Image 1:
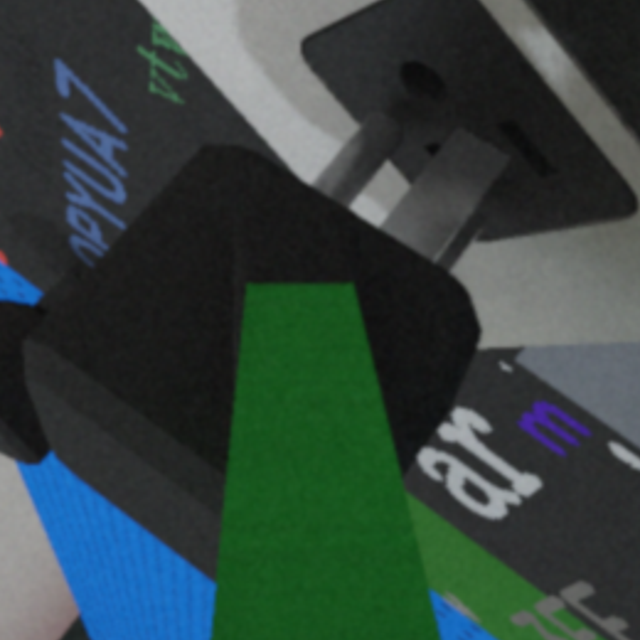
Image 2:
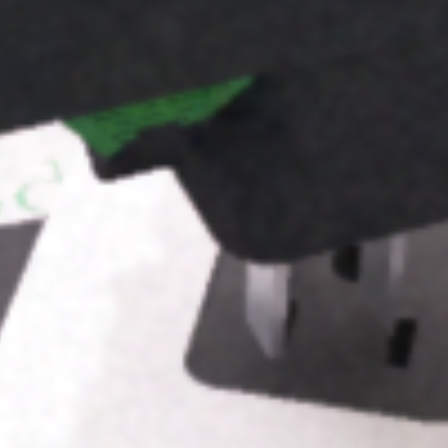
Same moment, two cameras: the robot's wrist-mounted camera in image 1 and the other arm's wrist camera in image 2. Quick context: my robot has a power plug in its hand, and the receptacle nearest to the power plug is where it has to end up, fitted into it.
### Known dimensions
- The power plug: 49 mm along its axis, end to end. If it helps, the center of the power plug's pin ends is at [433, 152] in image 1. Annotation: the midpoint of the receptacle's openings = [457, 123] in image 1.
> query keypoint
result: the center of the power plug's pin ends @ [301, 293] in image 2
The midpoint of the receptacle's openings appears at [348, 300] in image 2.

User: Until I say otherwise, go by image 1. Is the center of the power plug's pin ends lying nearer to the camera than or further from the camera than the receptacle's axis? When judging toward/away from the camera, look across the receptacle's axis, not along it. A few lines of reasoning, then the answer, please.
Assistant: Image 1: leading end at [433, 152], receptacle at [457, 123]
Image 2: leading end at [301, 293], receptacle at [348, 300]
Let g be the gap along the axis, d the offset away from image 1's camera, and s the offset to the right in image 1
s ≈ -0.2 mm
In image 1 it looks 4.0 mm out along the axis: 0.83 g + 0.56 d = 4.0
In image 2 it looks -4.9 mm across the axis (right is positive): -0.97 d + 0.25 s = -4.9
Solving: g = 1.4 mm, d = 5.0 mm
Final answer: Further
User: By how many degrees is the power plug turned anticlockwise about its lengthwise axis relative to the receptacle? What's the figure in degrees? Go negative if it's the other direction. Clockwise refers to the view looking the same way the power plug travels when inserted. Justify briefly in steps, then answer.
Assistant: Across its leading end, its midline runs from [371, 115] to [498, 190]
Matched to the receptacle, that would run from [386, 96] to [479, 205]
So it's rolled about 34° anticlockwise
Final answer: 34
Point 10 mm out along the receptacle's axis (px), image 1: [406, 188]
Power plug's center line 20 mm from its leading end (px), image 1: [330, 282]
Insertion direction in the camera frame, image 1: [0.60, -0.69, 0.40]
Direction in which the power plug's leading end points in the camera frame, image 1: [0.60, -0.69, 0.40]
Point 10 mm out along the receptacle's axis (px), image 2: [354, 226]
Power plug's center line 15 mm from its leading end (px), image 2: [308, 181]
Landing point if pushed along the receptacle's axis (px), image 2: [300, 303]
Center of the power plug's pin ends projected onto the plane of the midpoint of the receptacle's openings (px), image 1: [440, 143]
